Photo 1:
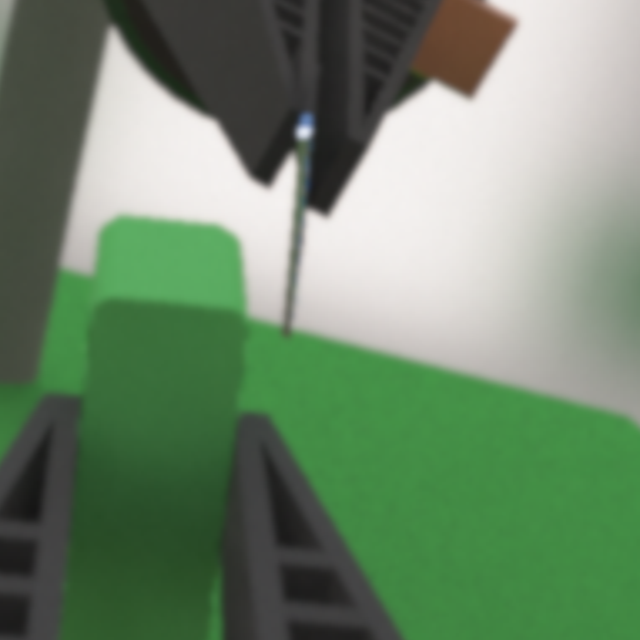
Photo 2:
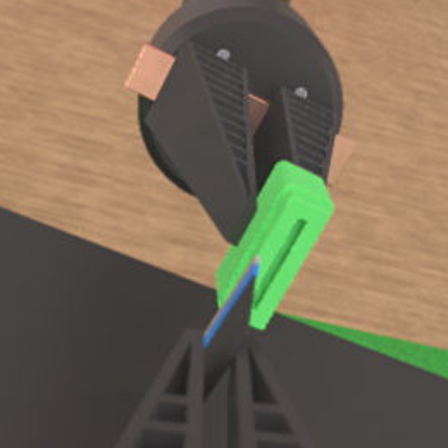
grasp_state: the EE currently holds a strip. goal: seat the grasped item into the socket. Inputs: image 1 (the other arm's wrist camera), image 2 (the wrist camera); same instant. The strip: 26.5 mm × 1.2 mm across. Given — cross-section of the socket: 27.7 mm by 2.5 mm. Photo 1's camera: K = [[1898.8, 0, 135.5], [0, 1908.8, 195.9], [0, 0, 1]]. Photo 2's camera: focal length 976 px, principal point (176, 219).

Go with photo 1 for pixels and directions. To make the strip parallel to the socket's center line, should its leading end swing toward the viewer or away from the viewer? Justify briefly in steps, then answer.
Leading end at (294, 238)
30 mm back along its center line: (307, 168)
If it were straight, that would be at (281, 155)
The difference has a component of 14.3 px away from the viewer
At about 6.75 px/mm, that's 14.3 / 6.75 = 2.1 mm
Its rear end leans asin(2.1 / 30) = 4° that way, so its leading end points toward the viewer
Final answer: Away
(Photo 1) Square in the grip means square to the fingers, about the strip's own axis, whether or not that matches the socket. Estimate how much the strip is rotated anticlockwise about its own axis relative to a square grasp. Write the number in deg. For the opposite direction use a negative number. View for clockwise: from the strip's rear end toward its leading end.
-24
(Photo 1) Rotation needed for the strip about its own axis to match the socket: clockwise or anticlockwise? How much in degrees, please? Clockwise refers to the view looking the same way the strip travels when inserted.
Anticlockwise, 3°
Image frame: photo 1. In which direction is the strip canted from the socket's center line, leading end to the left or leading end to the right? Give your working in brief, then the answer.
Leading end at (294, 238)
30 mm back along its center line: (307, 168)
If it were straight, that would be at (281, 155)
The difference has a component of 24.9 px to the right
At about 7.19 px/mm, that's 24.9 / 7.19 = 3.5 mm
Its rear end leans asin(3.5 / 30) = 7° that way, so its leading end points to the left
Final answer: Left
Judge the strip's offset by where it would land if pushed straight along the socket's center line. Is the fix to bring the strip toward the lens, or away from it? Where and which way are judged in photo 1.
Toward the lens, 2.0 mm.
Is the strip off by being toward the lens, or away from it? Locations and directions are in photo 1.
Away from the lens, 2.0 mm.
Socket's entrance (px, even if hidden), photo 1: (152, 379)
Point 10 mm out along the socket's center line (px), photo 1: (152, 337)
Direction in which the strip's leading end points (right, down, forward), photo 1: [-0.14, 0.30, -0.94]
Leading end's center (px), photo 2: (226, 304)
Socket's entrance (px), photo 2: (276, 265)
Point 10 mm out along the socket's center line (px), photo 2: (280, 282)
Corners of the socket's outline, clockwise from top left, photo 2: (298, 218), (307, 222), (255, 310), (247, 307)
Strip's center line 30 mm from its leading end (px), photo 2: (212, 373)
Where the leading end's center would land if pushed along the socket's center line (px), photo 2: (218, 233)
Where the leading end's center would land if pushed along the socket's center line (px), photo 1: (317, 385)
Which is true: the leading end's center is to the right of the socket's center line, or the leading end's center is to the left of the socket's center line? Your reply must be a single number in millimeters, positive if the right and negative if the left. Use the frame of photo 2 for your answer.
-13.2
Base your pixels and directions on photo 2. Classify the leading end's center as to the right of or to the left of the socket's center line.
Left
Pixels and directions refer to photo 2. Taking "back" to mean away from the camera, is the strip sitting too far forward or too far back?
too far forward
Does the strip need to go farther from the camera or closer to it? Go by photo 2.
Farther from the camera, by 11.4 mm.
